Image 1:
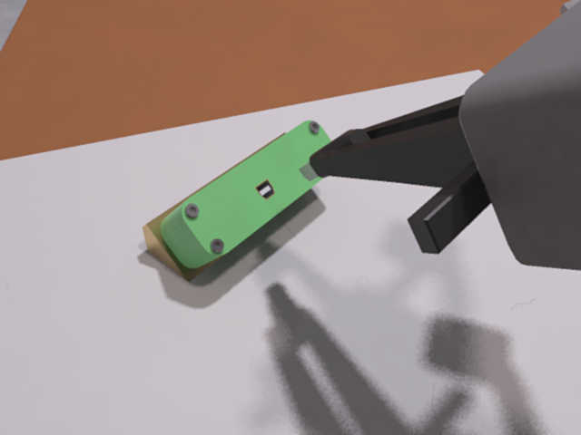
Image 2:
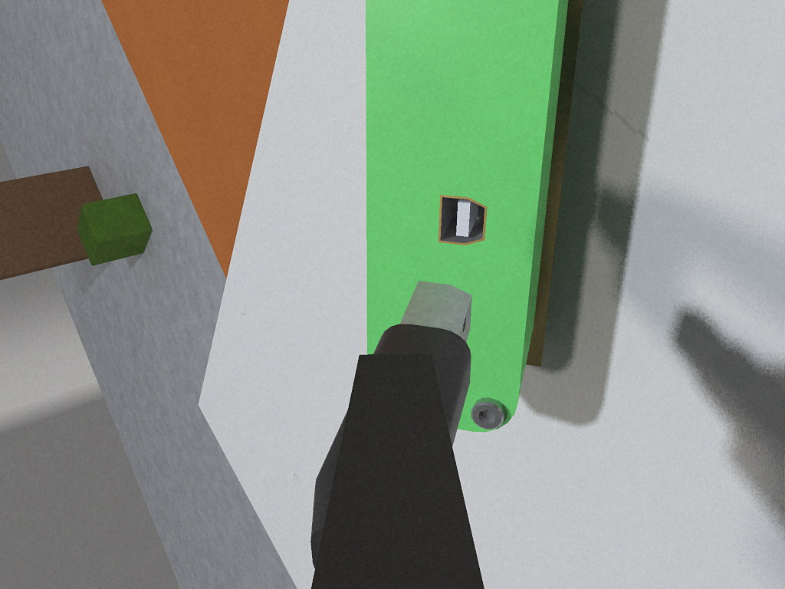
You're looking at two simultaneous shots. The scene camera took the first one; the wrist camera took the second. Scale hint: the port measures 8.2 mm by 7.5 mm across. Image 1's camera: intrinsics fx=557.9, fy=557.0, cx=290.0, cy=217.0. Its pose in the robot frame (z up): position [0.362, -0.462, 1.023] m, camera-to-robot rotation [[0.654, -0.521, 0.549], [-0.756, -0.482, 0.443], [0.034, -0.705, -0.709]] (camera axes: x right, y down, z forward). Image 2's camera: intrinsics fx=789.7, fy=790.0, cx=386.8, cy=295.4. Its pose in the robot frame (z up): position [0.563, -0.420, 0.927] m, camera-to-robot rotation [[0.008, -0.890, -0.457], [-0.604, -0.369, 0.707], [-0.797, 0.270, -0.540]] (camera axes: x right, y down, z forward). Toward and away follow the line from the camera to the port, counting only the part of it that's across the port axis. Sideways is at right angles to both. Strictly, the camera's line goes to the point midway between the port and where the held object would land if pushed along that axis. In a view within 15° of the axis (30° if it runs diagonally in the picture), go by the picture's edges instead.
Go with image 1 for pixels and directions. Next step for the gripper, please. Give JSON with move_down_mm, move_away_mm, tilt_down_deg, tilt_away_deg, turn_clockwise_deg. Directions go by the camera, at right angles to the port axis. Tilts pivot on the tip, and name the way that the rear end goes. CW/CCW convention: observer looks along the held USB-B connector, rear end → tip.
{"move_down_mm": -3.6, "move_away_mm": -1.5, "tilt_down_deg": 0, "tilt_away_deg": 6, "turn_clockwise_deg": 0}
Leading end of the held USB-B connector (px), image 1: [309, 171]
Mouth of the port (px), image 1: [265, 190]
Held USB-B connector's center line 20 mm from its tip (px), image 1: [331, 158]
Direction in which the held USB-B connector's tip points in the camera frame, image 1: [-0.42, 0.20, 0.89]
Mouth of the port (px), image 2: [462, 221]
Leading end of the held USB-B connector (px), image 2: [444, 307]
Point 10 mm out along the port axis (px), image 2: [451, 242]
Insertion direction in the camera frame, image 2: [0.26, -0.44, 0.86]
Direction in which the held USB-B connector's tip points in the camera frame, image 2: [0.26, -0.53, 0.81]
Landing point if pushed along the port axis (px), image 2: [483, 216]
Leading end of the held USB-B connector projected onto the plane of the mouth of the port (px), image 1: [272, 194]
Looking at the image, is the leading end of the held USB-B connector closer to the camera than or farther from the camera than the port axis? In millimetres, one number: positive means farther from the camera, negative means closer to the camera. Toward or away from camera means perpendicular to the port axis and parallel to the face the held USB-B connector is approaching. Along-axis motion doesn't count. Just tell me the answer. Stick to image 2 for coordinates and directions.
-2.4
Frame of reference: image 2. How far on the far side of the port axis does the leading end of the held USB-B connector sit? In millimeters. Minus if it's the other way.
-2.4
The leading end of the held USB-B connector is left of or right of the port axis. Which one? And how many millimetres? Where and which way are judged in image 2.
3.1 mm right
